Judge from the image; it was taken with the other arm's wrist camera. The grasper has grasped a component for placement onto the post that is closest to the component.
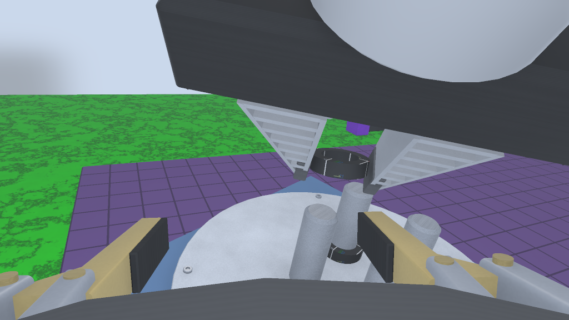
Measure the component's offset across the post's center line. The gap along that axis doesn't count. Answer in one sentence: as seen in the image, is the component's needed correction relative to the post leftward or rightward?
Its needed correction is leftward.
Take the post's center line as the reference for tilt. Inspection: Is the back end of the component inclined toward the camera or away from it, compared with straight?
The back end is inclined 9° away from the camera.
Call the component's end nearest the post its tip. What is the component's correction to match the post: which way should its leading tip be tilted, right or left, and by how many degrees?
Left, 6 degrees
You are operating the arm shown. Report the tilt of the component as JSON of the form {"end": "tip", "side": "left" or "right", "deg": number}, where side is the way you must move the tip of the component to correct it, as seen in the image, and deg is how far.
{"end": "tip", "side": "left", "deg": 6}
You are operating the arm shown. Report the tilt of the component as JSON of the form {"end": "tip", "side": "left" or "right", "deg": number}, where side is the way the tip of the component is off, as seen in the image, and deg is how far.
{"end": "tip", "side": "right", "deg": 6}
